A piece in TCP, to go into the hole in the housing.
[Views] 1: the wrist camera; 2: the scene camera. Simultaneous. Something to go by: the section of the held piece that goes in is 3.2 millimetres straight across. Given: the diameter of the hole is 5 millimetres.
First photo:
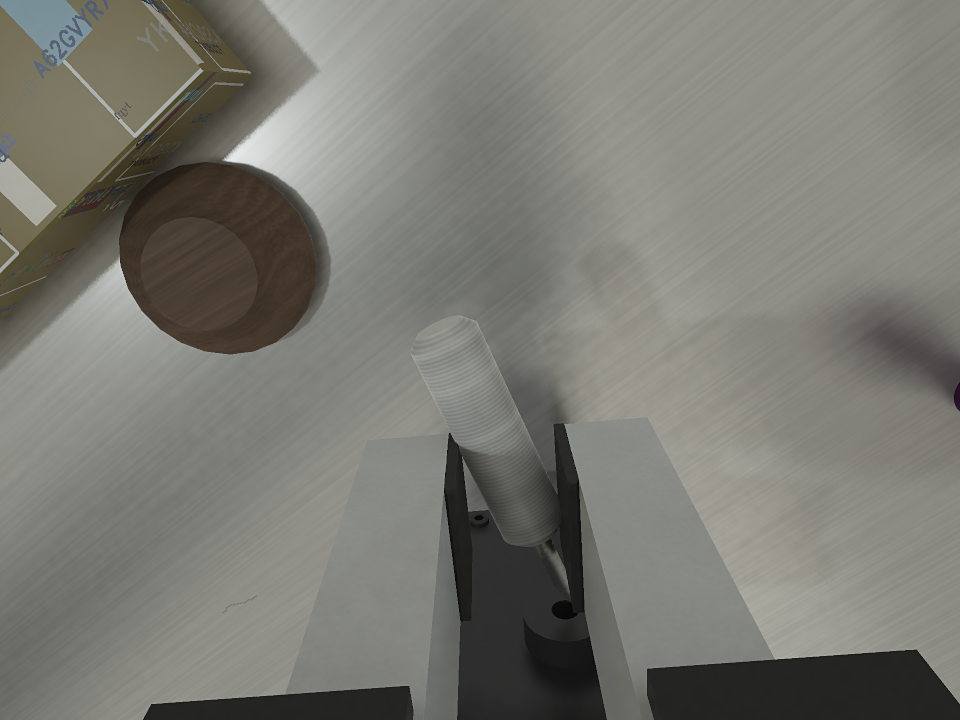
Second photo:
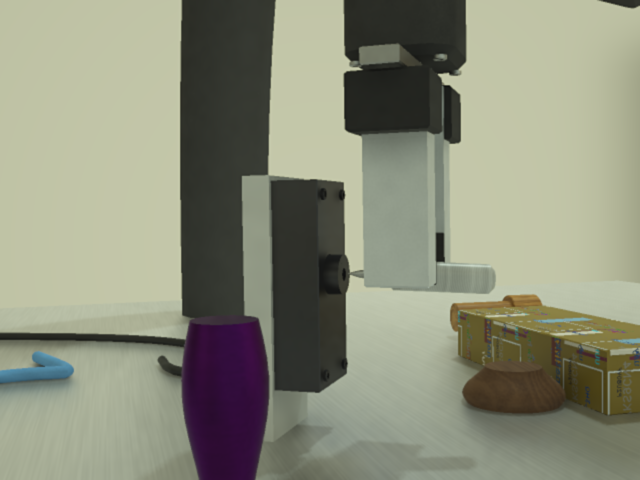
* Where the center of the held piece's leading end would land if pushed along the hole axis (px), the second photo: (343,273)
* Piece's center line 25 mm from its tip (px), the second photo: (412,276)
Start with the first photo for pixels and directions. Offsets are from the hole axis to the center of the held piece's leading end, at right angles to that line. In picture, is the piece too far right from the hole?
Yes
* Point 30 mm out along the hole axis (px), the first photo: (557,465)
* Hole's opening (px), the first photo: (565,609)
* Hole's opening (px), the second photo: (344,274)
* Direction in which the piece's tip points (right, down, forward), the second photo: [-1.00, -0.04, -0.01]
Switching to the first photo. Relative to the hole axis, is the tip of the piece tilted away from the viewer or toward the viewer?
Toward
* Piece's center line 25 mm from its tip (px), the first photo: (516,488)
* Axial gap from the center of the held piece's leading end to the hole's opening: 2.0 mm
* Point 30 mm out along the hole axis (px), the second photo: (420,275)
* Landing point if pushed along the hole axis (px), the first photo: (571,610)
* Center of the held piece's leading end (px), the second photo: (348,273)
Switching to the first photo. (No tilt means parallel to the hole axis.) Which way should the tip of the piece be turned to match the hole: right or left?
Left
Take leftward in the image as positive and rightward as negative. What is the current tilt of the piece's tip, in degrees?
-19.2°
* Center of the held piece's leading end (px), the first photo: (571,602)
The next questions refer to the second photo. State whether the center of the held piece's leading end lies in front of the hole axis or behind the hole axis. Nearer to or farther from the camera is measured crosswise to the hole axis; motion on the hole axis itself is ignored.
In front
